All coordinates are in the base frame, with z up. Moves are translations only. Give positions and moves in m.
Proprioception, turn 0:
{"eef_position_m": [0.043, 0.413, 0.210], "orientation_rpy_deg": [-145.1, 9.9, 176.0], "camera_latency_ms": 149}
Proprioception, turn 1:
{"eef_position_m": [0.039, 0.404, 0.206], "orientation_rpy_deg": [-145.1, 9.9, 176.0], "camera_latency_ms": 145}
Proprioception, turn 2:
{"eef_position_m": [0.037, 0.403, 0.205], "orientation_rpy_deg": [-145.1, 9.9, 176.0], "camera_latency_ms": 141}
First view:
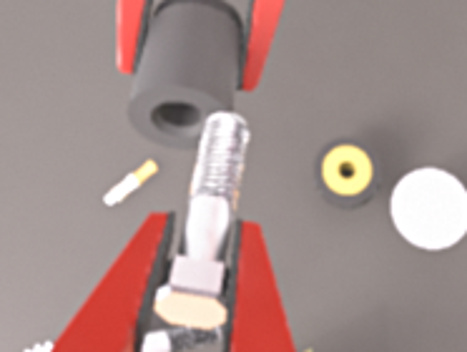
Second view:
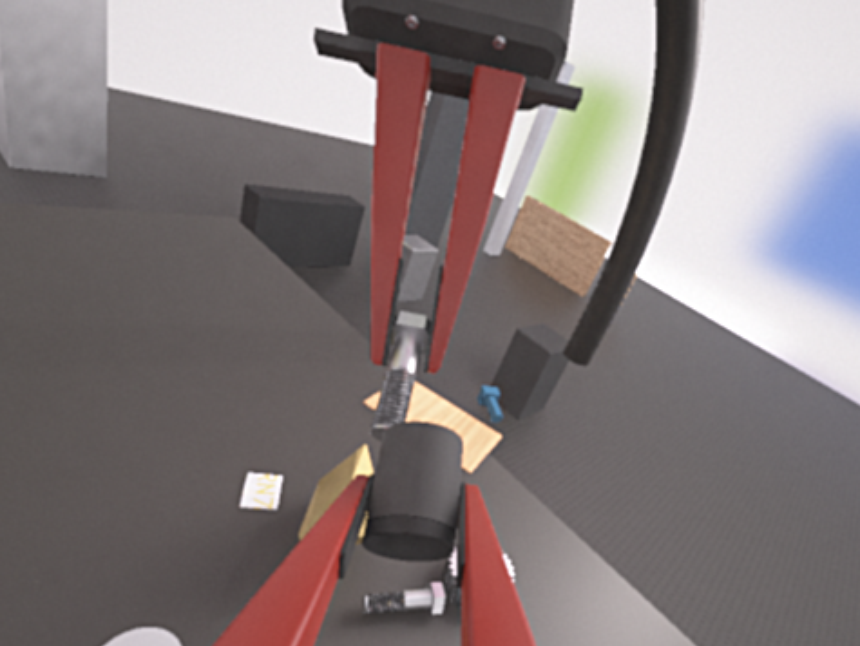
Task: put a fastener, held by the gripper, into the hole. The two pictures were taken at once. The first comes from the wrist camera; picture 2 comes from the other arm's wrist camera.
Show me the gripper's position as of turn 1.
[0.039, 0.404, 0.206]
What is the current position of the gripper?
[0.037, 0.403, 0.205]
